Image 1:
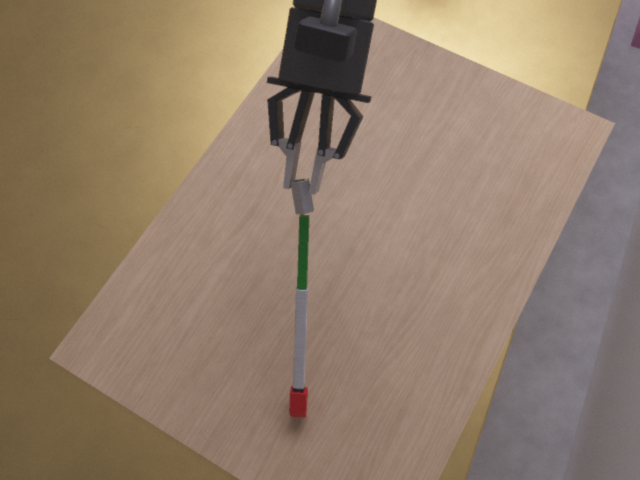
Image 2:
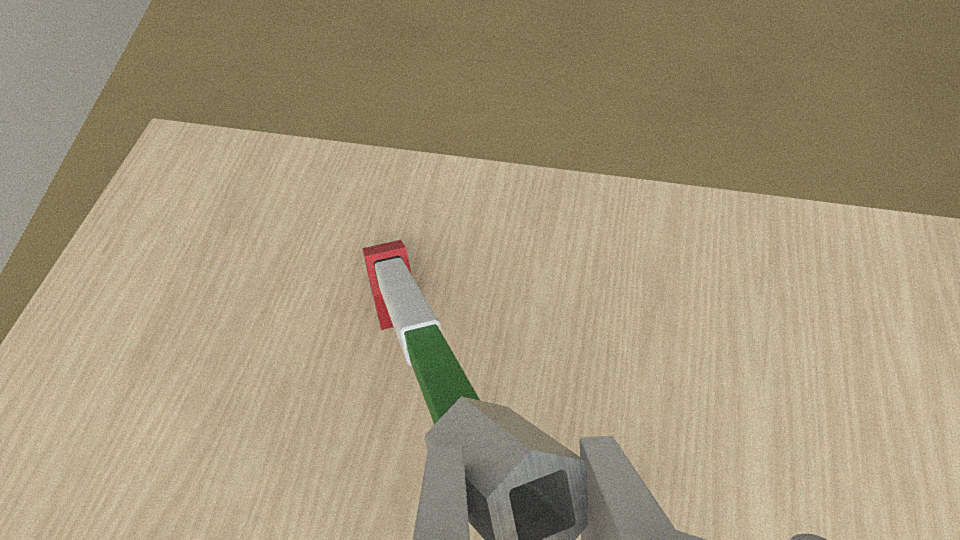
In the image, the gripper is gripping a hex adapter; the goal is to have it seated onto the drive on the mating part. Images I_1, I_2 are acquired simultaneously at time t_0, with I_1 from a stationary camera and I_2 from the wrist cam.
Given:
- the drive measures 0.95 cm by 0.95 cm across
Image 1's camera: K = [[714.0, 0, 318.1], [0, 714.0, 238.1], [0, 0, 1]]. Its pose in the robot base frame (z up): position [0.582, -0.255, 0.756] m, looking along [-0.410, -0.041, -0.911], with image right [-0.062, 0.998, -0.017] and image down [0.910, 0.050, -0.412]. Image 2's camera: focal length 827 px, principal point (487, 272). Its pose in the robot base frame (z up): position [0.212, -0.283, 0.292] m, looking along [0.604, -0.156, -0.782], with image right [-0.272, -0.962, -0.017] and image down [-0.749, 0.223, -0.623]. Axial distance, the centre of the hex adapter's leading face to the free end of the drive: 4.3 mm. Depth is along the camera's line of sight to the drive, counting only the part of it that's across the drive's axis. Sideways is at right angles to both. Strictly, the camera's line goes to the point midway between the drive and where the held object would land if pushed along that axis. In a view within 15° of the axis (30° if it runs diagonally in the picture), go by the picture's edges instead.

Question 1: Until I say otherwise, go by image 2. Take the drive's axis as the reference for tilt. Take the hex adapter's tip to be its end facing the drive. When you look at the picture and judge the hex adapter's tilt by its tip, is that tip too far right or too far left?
The tip is too far left.
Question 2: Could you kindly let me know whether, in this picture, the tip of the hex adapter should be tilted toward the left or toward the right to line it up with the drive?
The tip should be tilted toward the right.
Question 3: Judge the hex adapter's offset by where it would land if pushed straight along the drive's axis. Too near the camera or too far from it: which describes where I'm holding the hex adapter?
Too near the camera.
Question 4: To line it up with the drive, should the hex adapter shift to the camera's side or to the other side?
the other side
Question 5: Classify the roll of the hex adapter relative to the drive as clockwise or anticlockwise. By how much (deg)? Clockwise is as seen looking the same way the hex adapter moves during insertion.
0 degrees
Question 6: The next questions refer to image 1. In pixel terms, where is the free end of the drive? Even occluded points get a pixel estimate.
(304, 215)
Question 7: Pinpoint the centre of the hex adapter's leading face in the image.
(304, 212)
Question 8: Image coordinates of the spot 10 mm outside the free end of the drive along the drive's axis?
(304, 205)
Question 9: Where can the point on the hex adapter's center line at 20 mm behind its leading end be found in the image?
(301, 191)
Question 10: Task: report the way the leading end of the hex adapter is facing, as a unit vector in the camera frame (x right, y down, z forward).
[0.15, 0.95, 0.26]
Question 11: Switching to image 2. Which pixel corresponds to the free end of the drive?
(470, 444)
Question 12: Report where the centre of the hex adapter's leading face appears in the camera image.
(471, 444)
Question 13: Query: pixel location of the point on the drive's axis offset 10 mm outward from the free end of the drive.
(480, 465)
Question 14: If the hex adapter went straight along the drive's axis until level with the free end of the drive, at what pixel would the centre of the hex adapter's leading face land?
(467, 435)
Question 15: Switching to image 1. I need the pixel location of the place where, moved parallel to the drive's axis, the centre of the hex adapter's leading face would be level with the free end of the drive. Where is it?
(304, 216)
